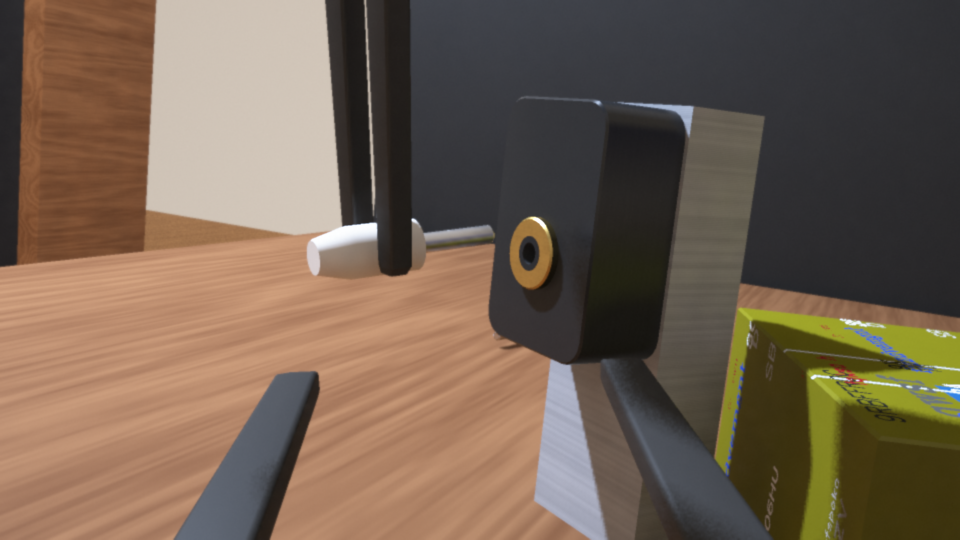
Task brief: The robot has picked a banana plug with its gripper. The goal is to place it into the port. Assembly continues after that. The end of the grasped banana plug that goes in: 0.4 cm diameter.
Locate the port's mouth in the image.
(529, 253)
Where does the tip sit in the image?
(490, 234)
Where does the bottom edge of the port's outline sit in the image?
(528, 264)
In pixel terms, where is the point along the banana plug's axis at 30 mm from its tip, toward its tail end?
(358, 251)
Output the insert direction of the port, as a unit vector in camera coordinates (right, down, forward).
[0.84, 0.01, 0.54]
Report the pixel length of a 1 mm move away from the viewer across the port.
2.7
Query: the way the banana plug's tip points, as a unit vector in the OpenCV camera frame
[0.85, -0.13, 0.51]
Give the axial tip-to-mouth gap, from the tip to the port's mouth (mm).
10 mm
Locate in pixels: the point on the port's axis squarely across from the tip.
(489, 252)
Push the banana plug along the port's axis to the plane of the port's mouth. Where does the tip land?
(530, 235)
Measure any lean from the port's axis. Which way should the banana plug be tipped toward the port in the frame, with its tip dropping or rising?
dropping
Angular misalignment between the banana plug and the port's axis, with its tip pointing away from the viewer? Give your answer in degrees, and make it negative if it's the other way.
-2
